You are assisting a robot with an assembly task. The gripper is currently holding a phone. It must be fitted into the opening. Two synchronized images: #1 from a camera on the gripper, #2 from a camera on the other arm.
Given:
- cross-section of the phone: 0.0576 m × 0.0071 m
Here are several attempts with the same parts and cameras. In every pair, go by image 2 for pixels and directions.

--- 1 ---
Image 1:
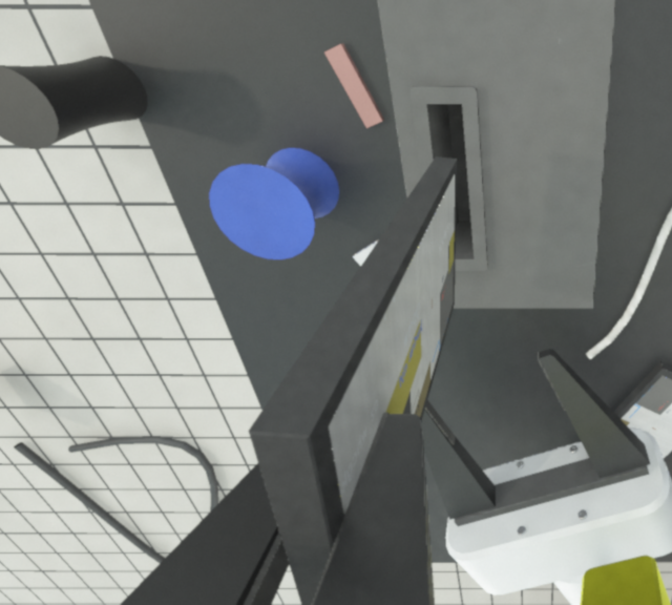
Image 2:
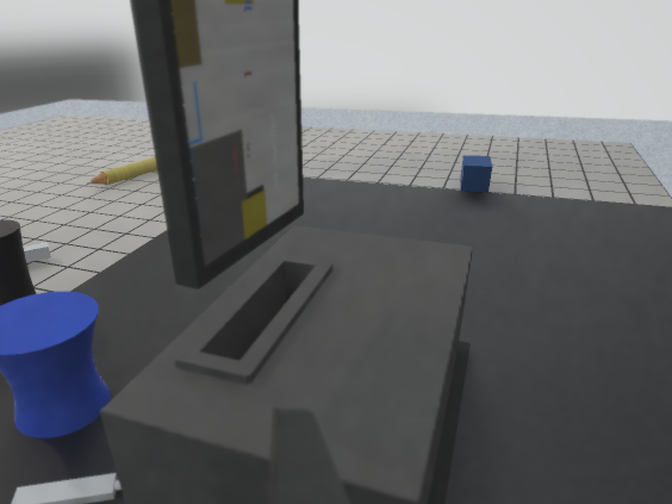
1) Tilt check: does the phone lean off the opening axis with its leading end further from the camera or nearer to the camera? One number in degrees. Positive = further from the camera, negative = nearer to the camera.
0

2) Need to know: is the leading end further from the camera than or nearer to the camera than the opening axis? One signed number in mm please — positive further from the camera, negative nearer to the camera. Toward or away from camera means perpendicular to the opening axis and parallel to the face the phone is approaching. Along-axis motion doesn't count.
-8.9

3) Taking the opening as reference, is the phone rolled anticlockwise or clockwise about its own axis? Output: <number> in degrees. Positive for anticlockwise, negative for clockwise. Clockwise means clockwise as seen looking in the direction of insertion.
-6

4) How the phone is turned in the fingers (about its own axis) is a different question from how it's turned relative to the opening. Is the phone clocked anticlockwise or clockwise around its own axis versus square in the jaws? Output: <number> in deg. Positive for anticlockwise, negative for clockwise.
-6

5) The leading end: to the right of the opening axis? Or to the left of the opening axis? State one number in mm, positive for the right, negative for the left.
-3.9
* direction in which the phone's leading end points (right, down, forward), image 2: [0.03, 0.88, 0.48]

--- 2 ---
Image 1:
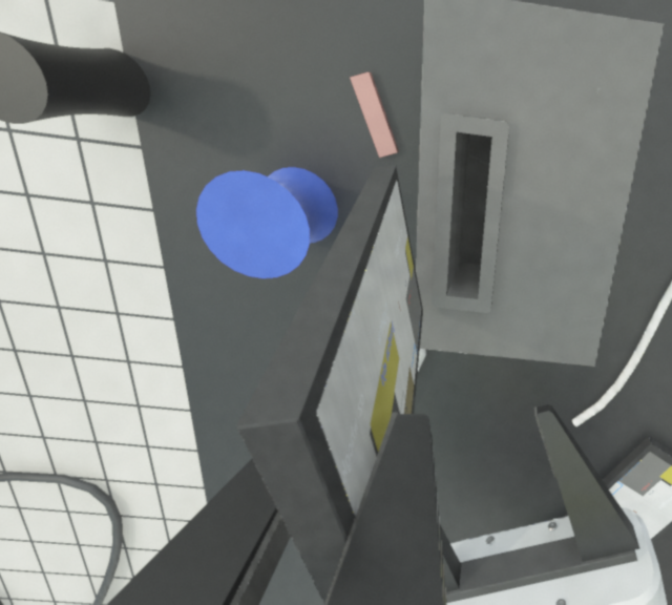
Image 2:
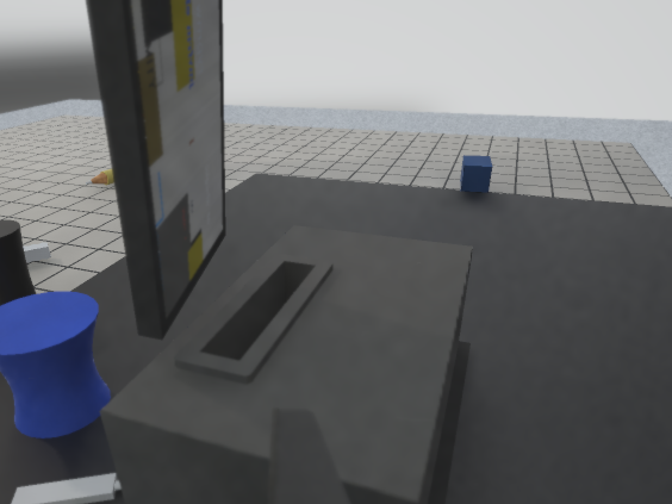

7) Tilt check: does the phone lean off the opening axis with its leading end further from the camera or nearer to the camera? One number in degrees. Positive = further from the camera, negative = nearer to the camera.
+10

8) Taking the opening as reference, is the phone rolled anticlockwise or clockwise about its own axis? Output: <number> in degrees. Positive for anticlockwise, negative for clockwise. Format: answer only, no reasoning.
+10

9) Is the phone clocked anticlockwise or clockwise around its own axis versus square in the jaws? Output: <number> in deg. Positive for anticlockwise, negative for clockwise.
+2

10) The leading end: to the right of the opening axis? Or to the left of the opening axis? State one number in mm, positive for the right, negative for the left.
-24.3
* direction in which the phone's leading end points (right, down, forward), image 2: [-0.07, 0.79, 0.61]

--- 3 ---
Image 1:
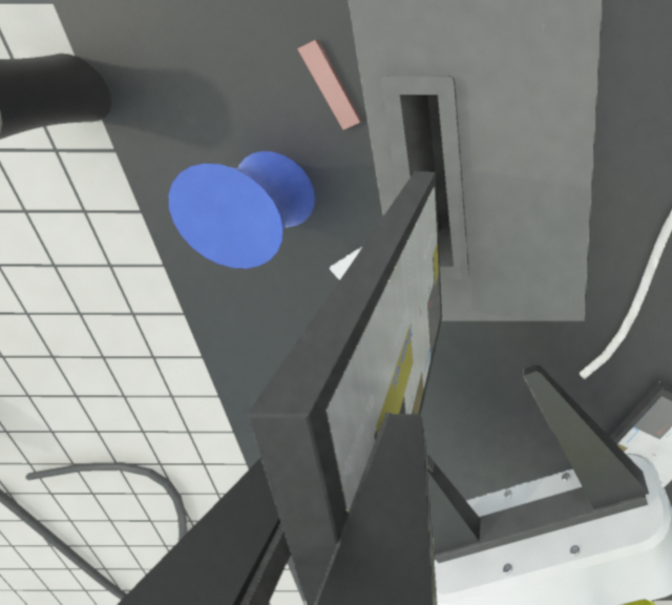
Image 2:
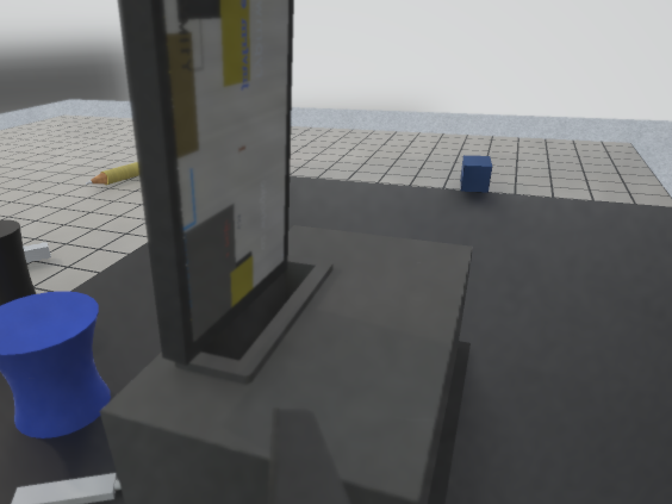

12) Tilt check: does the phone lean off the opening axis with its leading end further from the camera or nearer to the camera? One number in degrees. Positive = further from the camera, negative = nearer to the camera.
+2

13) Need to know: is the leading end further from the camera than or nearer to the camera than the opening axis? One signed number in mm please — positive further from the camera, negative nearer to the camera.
-17.9

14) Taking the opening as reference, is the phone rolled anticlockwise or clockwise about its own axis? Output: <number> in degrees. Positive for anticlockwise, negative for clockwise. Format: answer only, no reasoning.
-3

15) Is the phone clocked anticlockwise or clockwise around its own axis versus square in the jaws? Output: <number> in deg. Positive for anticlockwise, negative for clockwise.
-3

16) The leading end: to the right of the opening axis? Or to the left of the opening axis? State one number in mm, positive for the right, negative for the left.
-9.8
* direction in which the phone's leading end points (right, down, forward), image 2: [-0.03, 0.87, 0.50]
